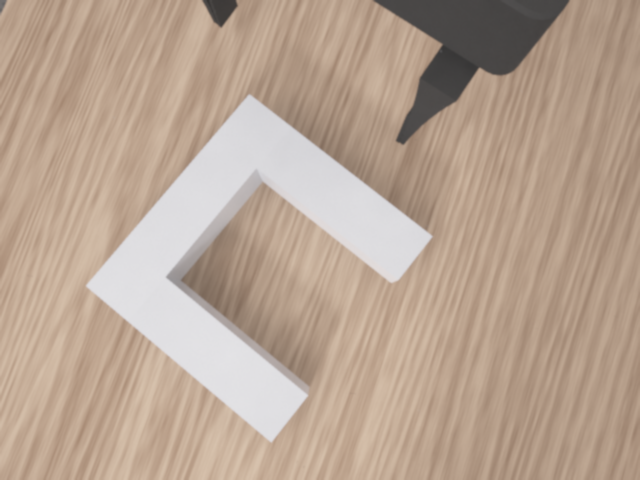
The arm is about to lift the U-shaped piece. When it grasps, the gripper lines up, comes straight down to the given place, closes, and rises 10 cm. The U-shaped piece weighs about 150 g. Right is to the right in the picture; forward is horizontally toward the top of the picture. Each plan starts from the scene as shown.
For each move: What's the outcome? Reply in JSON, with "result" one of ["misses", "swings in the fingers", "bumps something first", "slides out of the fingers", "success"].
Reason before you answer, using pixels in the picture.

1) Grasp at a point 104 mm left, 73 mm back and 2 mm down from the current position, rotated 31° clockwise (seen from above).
Open fingertips: [58, 127] and [136, 320]
Their height above the table: 9 mm
Way in: a finger hits the U-shaped piece at [139, 316].
Answer: {"result": "bumps something first"}

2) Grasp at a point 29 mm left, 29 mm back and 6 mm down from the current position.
Open fingertips: [173, 78] and [343, 191]
Their height above the table: 6 mm
Way in: a finger hits the U-shaped piece at [351, 173].
Answer: {"result": "bumps something first"}

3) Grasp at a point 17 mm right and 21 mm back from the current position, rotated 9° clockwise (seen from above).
Open fingertips: [273, 45] and [428, 184]
Their height above the table: 11 mm
Way in: clear.
Between the pads: nothing. They close 15 mm to the side of it.
Answer: {"result": "misses"}

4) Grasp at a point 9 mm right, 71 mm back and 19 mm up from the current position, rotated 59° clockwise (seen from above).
Open fingertips: [329, 327] and [340, 96]
Their height above the table: 30 mm
Way in: clear.
Between the pads: nothing. They close 5 mm short of it.
Answer: {"result": "misses"}

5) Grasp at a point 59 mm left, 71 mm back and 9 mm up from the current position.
Open fingertips: [95, 150] and [277, 275]
Their height above the table: 21 mm
Way in: clear.
The fingers overlap it by 5 mm from their tips.
Width at the pads: 25 mm
Once gripped, the pads press on it head-on.
Weight: about 150 g
Center of mass: [247, 251], 32 mm horizontally from the middle of where it's gripped
The pads can hold that.
Answer: {"result": "success"}
